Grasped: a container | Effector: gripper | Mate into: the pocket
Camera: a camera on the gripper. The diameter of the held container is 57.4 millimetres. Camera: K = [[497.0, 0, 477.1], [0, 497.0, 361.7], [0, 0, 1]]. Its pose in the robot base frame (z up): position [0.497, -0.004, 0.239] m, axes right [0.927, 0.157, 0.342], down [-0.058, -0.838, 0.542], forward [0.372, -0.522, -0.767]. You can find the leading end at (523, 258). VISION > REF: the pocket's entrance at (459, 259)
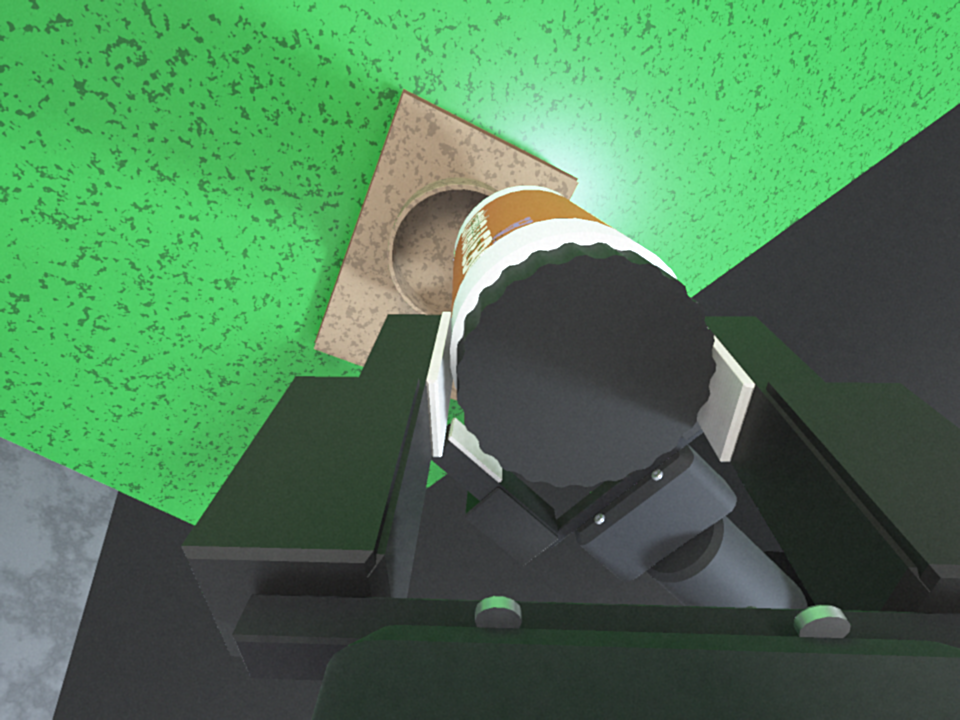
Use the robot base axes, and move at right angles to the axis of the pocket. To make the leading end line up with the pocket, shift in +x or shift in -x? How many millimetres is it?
24.0 mm -x

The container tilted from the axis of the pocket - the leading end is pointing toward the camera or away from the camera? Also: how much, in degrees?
2.5 deg away

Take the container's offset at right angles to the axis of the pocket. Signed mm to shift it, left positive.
25.8 mm

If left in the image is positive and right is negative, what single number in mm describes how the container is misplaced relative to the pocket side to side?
-25.8 mm

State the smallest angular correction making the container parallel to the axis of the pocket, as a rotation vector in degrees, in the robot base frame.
[2, 2, 0]

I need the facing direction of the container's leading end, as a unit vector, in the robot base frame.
[0.33, -0.12, -0.94]

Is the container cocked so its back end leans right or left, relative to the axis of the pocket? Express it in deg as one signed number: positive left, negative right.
0.9
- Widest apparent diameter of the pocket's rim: 135 px
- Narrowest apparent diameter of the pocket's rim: 132 px
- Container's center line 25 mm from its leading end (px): (531, 274)
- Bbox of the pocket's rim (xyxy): [391, 189, 526, 322]
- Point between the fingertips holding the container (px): (565, 346)
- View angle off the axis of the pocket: 15.6 deg
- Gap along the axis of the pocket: 13.8 mm
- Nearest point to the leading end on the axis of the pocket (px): (460, 268)
